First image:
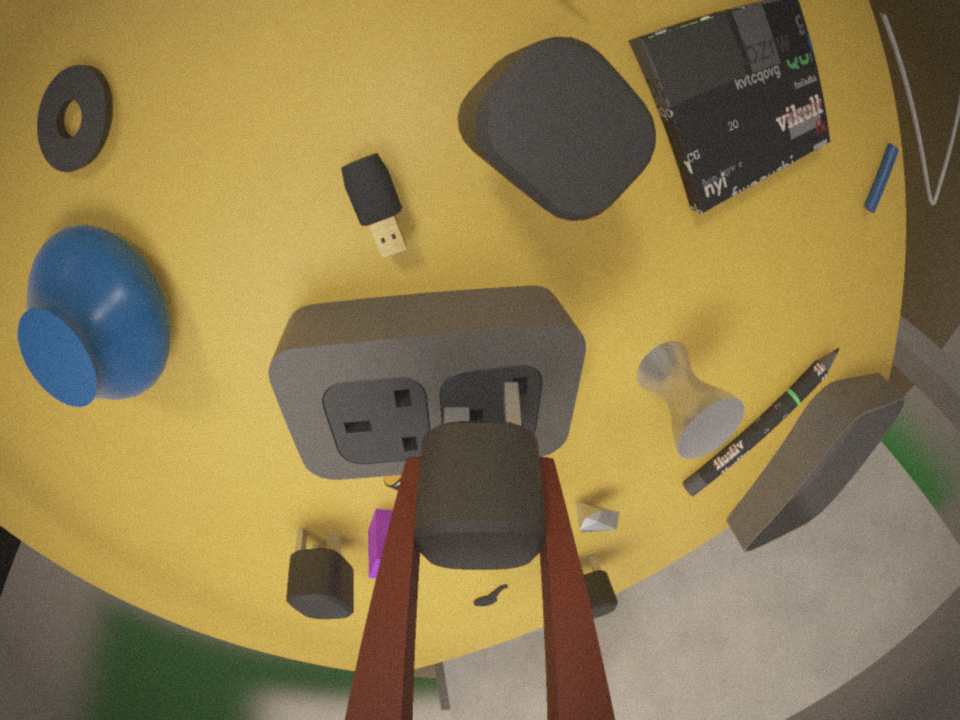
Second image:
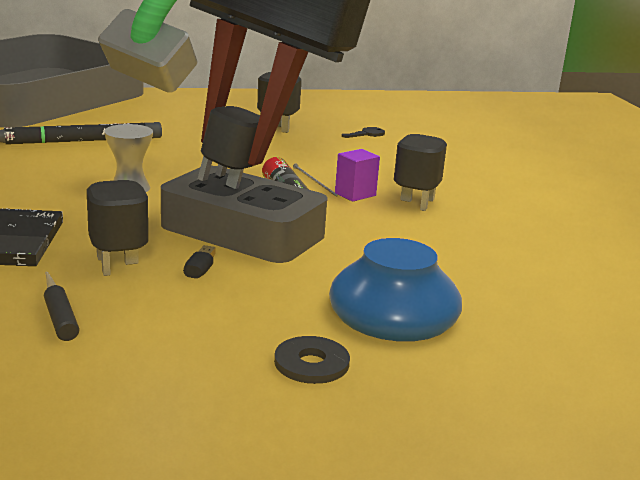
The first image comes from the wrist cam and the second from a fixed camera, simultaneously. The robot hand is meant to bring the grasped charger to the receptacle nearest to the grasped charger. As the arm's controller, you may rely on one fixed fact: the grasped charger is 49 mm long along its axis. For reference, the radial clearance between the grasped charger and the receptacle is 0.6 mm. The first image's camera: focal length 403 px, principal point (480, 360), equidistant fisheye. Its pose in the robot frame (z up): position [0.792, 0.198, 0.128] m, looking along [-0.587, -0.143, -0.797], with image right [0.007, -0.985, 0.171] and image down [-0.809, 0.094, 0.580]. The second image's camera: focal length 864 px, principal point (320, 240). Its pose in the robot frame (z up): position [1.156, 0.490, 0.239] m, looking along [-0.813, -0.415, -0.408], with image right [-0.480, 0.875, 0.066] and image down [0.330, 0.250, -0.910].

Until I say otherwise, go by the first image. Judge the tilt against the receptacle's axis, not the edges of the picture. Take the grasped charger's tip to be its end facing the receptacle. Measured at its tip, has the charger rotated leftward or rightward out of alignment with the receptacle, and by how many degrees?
Rightward, 11.3°

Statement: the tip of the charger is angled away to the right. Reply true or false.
true

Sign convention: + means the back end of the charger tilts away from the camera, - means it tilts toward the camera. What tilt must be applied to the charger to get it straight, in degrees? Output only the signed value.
-6.7

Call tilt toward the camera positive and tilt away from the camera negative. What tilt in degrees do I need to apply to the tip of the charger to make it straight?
-6.7°

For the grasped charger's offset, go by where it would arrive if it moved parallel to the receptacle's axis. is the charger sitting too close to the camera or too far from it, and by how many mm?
too close to the camera, 6.5 mm

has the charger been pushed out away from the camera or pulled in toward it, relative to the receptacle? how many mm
pulled in toward the camera, 6.5 mm

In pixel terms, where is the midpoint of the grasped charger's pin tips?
(480, 410)

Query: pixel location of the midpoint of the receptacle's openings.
(491, 413)

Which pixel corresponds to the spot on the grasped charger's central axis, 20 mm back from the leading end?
(480, 462)

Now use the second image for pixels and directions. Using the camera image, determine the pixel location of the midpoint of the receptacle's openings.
(221, 183)

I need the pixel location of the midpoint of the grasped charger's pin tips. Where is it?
(222, 182)

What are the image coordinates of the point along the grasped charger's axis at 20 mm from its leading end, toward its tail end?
(230, 155)

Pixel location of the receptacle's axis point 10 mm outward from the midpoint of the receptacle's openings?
(222, 170)

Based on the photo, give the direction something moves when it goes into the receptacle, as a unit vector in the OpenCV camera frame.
[-0.07, 0.91, 0.41]

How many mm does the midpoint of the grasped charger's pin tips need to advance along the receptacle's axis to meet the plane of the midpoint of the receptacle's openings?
3.5 mm

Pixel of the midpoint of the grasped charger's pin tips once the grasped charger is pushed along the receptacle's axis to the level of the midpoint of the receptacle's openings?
(222, 187)

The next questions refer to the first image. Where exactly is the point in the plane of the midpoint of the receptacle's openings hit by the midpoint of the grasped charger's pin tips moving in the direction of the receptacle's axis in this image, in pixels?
(478, 403)
